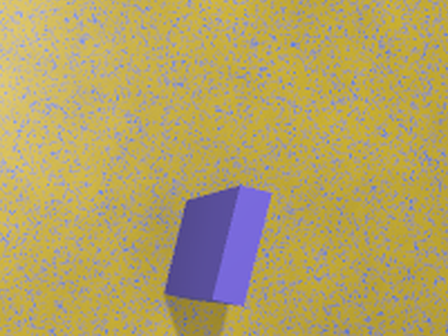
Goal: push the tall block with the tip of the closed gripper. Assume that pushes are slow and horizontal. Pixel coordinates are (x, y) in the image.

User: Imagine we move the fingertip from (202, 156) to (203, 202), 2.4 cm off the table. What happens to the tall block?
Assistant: It slides along with almost no turn.
